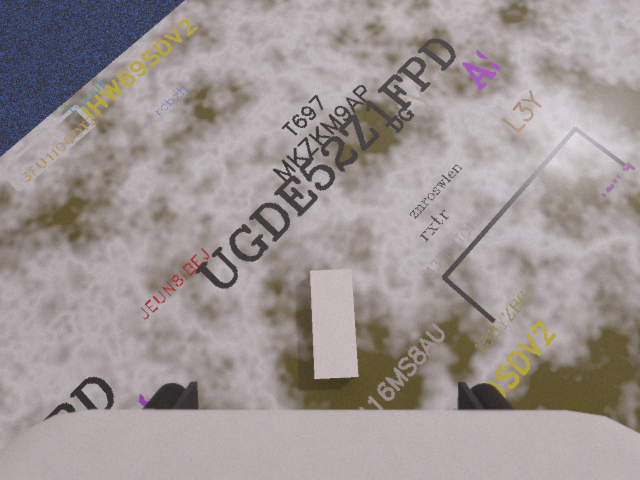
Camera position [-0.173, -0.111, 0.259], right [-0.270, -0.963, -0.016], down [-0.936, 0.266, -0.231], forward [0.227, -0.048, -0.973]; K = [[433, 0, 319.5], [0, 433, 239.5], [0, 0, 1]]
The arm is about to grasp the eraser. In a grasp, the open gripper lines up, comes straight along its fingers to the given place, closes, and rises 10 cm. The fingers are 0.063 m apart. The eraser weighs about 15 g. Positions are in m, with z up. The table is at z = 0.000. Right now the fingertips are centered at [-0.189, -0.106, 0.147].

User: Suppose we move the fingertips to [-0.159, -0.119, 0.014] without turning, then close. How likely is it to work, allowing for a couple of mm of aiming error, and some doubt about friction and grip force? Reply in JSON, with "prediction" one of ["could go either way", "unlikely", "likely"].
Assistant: {"prediction": "could go either way"}

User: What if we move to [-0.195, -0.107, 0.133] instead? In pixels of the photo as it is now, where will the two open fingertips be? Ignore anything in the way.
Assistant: [220, 424] and [452, 425]

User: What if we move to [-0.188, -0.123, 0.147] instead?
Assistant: [262, 386] and [518, 386]

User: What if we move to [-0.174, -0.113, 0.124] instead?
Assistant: [231, 344] and [438, 344]
